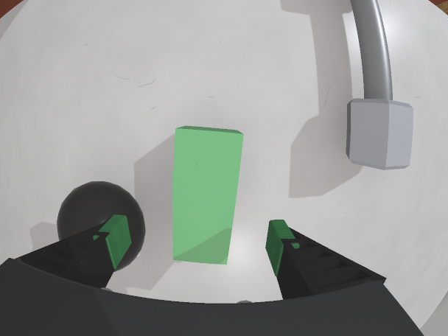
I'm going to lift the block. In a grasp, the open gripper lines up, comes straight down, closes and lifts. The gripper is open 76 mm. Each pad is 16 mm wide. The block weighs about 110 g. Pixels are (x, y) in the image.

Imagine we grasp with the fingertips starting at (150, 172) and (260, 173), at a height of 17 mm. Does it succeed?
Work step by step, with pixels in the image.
Way in: clear.
The fingers overlap it by 21 mm from their tips.
Width at the pads: 38 mm
Once gripped, the pads press on it head-on.
Weight: about 110 g
Center of mass: (205, 194), 15 mm horizontally from the middle of where it's gripped
The pads can hold that.
Answer: Yes
